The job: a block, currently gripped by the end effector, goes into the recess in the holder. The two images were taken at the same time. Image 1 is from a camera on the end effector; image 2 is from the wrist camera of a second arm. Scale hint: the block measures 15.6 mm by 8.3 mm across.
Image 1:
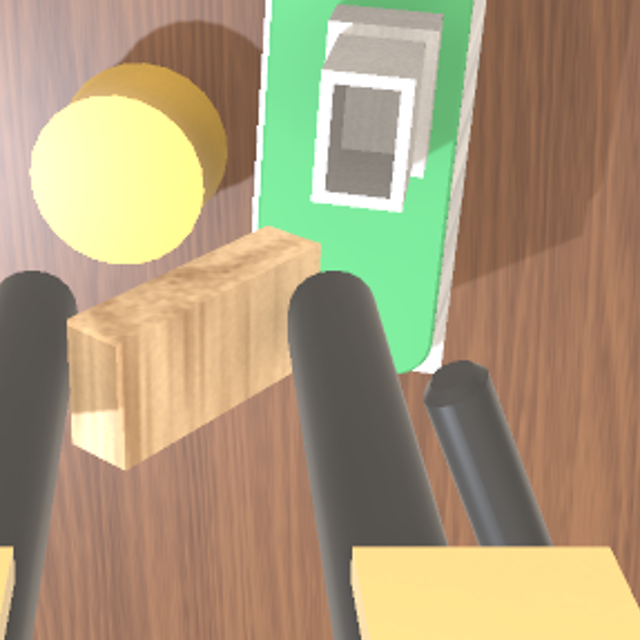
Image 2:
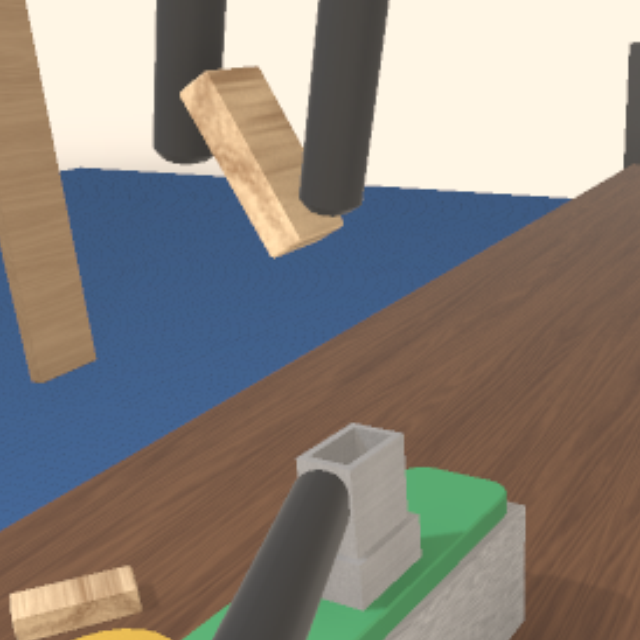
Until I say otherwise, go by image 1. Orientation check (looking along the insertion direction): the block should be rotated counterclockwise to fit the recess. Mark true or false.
False
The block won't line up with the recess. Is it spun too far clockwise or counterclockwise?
It's spun 2° too far counterclockwise.
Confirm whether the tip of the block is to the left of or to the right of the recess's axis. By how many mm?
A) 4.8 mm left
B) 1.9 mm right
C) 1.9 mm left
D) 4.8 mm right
C
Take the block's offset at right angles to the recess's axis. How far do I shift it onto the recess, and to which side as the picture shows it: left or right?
1.9 mm to the right
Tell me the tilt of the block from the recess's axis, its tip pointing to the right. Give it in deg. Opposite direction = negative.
28
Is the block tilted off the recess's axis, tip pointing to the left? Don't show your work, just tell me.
No
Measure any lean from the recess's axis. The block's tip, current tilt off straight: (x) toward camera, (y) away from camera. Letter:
x
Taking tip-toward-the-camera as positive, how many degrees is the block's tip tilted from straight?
10 degrees
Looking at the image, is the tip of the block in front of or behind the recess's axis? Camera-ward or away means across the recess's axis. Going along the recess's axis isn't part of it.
Behind
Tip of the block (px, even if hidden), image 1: (294, 290)
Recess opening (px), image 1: (362, 142)
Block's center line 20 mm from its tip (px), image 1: (186, 347)
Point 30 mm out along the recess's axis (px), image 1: (337, 213)
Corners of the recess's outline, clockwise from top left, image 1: (333, 83), (401, 90), (390, 199), (324, 191)
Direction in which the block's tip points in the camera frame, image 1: [0.68, -0.29, 0.68]
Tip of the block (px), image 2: (309, 241)
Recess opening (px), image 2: (351, 445)
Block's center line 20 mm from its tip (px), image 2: (258, 149)
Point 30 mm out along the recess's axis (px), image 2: (340, 316)
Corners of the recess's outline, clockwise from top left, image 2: (308, 456), (354, 427), (391, 435), (347, 465)
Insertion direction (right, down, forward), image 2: [0.00, 0.91, 0.41]
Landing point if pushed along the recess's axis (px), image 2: (328, 450)
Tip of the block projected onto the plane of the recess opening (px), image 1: (340, 166)
